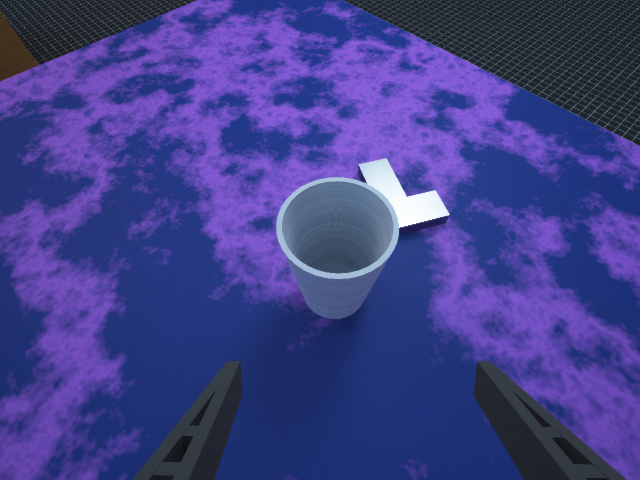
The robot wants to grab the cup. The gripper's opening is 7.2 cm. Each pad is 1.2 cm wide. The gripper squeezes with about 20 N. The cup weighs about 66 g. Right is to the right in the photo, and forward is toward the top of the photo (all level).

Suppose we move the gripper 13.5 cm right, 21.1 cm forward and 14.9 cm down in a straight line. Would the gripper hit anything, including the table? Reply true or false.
true
